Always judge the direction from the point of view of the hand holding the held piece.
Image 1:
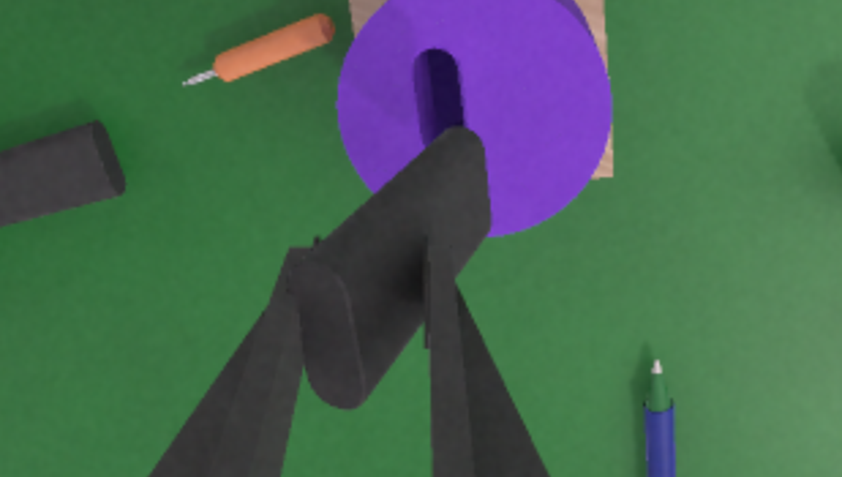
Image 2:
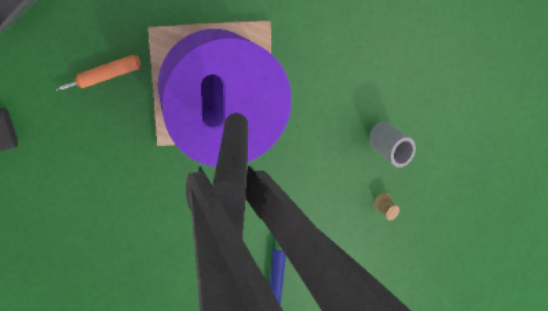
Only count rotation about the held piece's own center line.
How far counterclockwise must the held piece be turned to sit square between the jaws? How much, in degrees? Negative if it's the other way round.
-7
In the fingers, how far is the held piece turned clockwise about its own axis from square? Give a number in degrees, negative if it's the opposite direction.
-7
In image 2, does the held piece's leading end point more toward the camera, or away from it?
away
